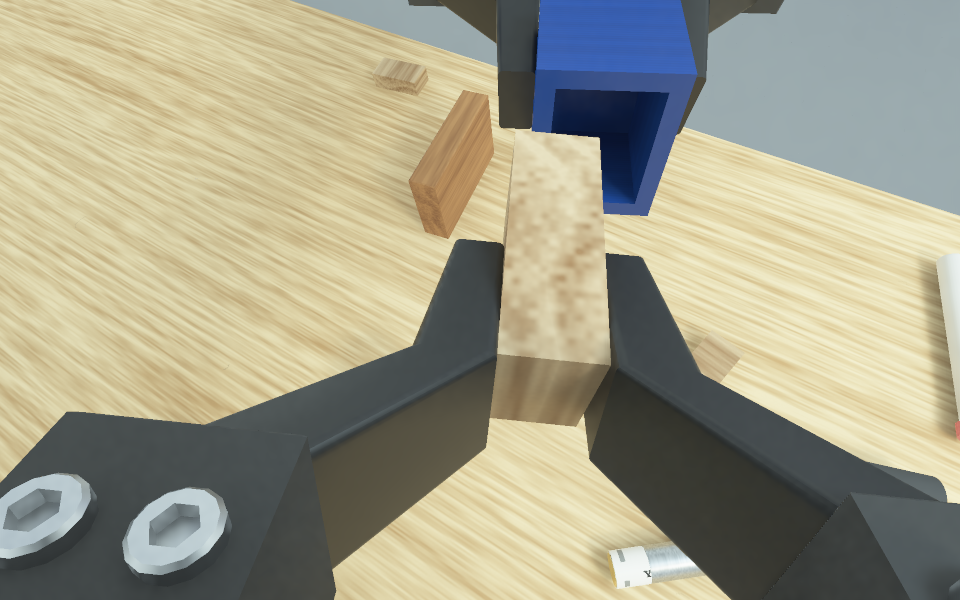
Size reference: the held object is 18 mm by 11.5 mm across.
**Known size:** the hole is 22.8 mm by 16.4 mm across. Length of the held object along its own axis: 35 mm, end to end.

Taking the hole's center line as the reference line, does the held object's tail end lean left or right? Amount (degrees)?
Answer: 0°
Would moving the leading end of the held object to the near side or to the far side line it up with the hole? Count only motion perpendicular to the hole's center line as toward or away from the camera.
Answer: far side
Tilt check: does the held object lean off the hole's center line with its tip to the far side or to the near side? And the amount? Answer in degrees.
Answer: 0°
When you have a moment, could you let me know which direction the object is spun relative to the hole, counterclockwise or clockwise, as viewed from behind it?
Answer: Clockwise
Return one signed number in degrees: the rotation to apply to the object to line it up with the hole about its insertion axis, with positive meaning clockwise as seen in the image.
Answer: -4
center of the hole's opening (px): (599, 152)
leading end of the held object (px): (547, 182)
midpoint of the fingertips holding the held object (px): (541, 296)
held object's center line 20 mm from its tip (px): (544, 290)
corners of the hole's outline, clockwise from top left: (555, 88), (669, 92), (634, 204), (543, 199)
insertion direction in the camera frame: [0.09, -0.83, 0.55]
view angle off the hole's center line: 41°
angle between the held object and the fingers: 21°
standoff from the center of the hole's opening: 10 mm
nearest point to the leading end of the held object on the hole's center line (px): (601, 194)
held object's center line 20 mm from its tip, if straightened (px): (544, 290)
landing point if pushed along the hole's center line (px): (548, 139)
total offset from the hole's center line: 9 mm
